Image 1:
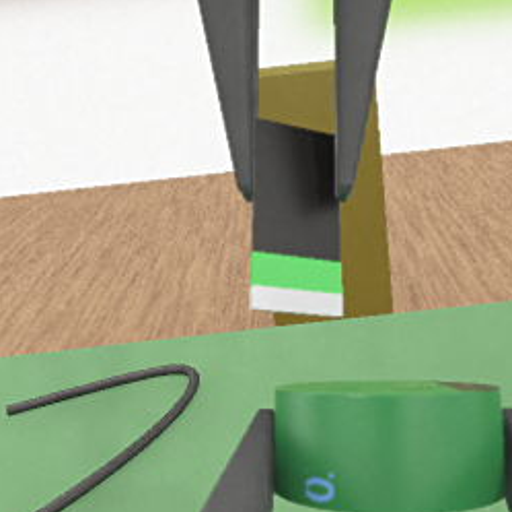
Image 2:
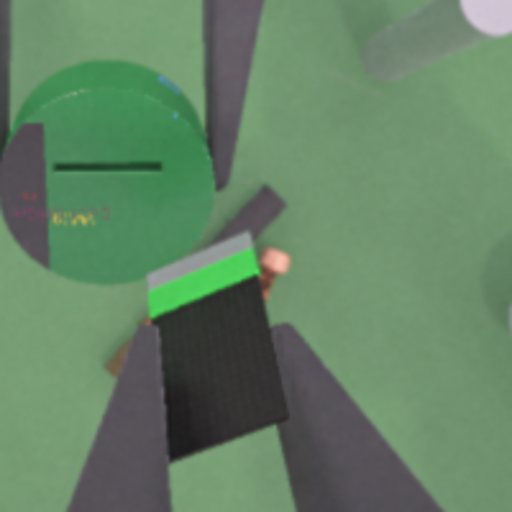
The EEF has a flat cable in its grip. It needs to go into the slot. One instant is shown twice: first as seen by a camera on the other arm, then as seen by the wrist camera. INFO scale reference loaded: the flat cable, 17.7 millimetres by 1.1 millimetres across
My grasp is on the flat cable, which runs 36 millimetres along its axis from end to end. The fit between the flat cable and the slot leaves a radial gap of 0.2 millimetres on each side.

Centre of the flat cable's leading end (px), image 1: (297, 313)
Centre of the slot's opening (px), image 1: (386, 388)
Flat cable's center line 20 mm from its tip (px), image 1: (297, 206)
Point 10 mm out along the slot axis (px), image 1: (385, 324)
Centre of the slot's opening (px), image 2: (107, 168)
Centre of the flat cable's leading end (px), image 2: (198, 255)
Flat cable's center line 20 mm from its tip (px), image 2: (210, 346)
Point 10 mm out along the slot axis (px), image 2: (106, 194)
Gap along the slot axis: 12.4 mm
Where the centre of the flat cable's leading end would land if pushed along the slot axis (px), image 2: (192, 219)
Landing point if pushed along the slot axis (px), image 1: (297, 384)
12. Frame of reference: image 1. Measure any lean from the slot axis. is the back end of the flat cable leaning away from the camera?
yes
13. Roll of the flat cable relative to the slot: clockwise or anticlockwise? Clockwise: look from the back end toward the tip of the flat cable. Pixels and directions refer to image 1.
Anticlockwise
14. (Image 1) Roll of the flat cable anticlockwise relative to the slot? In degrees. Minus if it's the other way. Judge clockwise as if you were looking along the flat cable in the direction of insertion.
28
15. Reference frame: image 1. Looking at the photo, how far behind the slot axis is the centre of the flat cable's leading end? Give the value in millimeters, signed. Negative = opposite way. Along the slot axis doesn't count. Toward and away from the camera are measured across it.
9.3
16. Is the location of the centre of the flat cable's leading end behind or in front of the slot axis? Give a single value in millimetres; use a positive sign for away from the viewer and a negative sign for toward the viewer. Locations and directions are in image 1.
9.3
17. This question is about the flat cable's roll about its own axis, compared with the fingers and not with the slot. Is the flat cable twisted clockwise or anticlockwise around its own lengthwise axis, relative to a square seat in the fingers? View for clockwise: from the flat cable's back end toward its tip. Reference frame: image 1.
Anticlockwise
